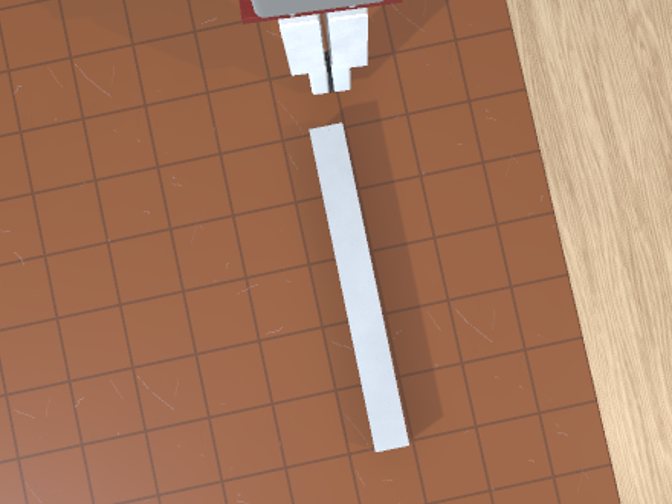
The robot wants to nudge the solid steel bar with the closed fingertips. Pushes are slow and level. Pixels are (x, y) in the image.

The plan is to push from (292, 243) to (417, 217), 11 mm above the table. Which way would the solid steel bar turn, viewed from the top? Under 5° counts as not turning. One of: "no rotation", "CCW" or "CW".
CW

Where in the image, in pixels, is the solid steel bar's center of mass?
(358, 287)

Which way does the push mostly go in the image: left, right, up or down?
right
